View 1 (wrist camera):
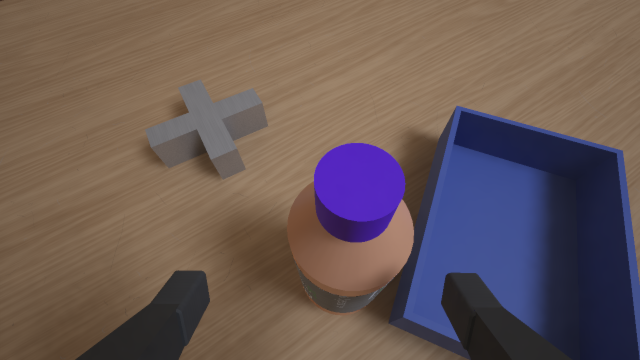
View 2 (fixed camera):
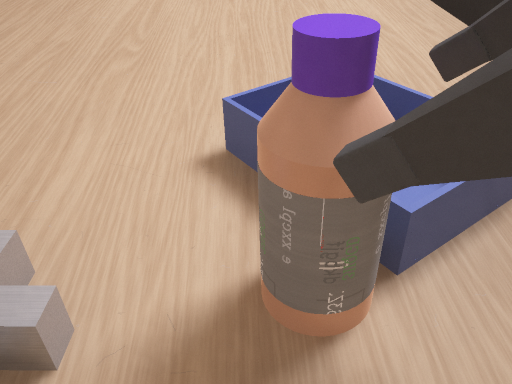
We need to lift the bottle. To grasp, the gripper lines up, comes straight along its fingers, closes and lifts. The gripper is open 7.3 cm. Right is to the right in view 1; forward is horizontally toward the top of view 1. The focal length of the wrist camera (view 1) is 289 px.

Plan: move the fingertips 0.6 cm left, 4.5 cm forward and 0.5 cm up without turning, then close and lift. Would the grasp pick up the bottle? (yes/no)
yes

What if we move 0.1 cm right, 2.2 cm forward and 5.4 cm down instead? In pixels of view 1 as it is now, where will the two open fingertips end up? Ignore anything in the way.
(255, 261) and (397, 262)

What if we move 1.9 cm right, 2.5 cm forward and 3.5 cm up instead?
(255, 155) and (549, 156)

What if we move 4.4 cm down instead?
(242, 305) and (407, 306)

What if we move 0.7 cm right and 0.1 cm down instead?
(232, 287) and (464, 289)
